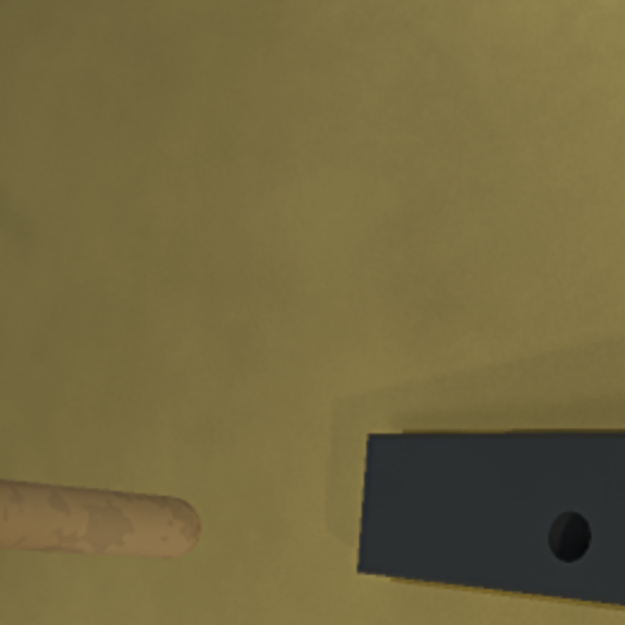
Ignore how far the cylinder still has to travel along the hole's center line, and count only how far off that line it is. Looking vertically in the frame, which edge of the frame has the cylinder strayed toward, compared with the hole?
The bottom edge

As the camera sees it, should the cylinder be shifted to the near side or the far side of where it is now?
the near side

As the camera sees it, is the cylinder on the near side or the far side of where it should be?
the far side

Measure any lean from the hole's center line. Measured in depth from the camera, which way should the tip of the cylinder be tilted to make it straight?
Toward the camera

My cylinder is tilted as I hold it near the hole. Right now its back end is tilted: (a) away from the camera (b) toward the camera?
b
